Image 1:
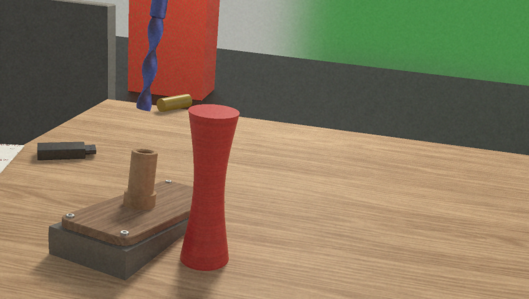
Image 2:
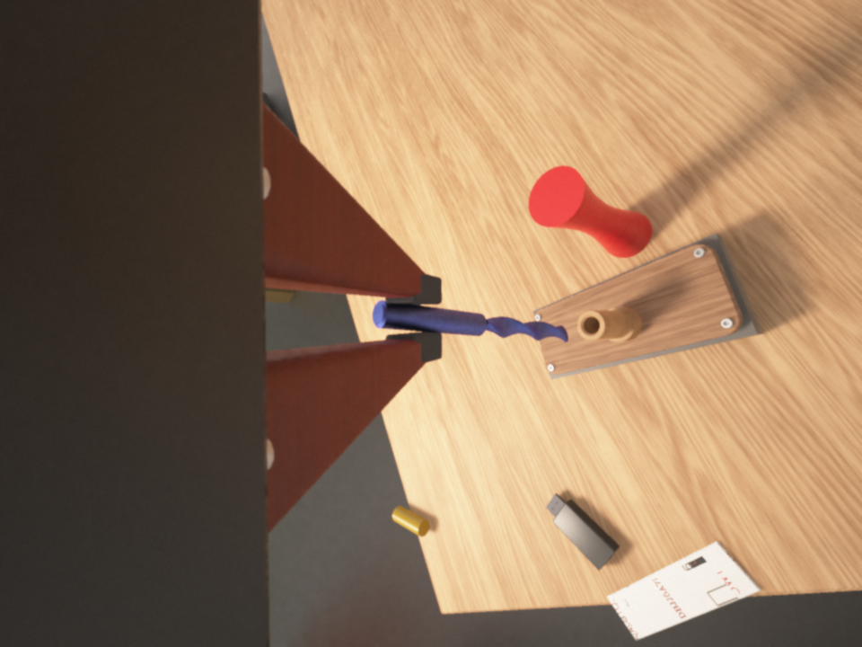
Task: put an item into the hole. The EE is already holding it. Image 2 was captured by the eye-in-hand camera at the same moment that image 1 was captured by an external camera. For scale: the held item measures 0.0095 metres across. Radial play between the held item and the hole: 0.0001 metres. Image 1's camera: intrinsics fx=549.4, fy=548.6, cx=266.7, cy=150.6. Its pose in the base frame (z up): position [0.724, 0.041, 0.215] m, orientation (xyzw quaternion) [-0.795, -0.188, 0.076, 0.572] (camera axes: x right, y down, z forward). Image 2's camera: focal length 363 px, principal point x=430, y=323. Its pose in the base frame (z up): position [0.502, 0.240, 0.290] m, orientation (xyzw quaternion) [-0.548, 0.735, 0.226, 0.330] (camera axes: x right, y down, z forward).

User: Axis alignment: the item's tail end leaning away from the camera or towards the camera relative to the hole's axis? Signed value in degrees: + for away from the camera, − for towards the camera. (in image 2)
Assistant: -1
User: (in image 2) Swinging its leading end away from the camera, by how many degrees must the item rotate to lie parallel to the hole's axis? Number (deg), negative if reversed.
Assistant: -1
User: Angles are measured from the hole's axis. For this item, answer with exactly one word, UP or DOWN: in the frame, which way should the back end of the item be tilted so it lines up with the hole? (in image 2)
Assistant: DOWN
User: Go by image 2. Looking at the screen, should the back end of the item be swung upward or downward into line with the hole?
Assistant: downward
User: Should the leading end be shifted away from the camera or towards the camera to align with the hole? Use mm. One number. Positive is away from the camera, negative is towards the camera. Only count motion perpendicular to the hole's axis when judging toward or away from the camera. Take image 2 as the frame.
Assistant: 1.5
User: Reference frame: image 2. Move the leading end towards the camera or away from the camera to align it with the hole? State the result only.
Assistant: Away
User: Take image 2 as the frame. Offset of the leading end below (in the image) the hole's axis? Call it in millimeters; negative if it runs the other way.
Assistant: 3.9
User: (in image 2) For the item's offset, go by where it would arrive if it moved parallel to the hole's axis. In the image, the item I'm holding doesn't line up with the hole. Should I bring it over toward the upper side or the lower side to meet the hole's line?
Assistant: upper
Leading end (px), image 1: x=143, y=109
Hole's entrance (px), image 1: x=144, y=151
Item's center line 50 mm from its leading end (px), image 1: x=155, y=30
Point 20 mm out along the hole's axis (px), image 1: x=148, y=120
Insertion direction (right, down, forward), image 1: [-0.15, 0.97, 0.20]
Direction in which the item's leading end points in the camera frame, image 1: [-0.21, 0.94, 0.27]
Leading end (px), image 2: x=563, y=333
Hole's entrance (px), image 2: x=590, y=325
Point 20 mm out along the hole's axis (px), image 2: x=568, y=325
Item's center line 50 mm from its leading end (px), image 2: x=494, y=326
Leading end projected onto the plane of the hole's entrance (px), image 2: x=593, y=332
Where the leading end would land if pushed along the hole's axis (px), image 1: x=139, y=150
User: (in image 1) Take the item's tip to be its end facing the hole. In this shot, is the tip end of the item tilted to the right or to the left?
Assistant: It's tilted to the left.
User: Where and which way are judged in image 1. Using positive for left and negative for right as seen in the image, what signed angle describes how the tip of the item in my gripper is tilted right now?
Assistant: 2°
